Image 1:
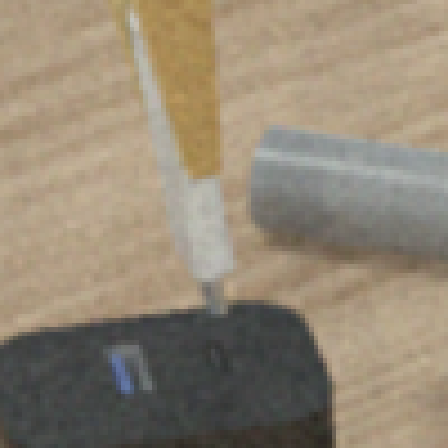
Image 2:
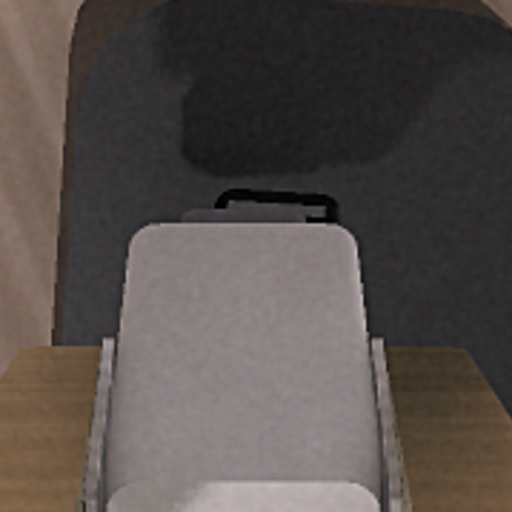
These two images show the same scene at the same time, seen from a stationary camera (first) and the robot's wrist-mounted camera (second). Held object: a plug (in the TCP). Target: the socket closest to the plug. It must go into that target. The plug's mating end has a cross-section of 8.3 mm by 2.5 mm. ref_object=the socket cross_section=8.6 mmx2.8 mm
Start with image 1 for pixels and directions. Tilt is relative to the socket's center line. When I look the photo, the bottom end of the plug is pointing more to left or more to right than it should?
right

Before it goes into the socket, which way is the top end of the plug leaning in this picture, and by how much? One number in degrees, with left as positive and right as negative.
7°

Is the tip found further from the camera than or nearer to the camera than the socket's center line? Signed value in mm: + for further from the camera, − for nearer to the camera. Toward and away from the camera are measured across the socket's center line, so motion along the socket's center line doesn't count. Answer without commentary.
3

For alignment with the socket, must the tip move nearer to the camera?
yes

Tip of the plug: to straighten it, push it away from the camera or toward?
Away

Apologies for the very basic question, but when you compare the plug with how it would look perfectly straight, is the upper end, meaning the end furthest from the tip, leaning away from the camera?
Yes

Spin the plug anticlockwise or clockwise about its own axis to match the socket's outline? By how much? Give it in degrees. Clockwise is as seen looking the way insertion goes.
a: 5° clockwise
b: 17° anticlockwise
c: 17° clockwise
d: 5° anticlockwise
a

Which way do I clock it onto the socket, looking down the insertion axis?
Clockwise
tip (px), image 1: (213, 303)
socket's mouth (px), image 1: (215, 356)
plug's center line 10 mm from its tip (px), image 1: (201, 240)
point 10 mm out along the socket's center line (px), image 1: (212, 294)
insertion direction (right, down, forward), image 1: [0.01, 0.83, 0.55]
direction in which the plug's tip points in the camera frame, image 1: [0.14, 0.85, 0.51]
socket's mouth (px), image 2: (277, 211)
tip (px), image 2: (243, 225)
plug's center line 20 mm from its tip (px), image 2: (243, 349)
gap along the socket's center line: 7 mm
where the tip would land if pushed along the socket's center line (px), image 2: (234, 200)
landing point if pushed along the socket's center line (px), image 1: (216, 344)
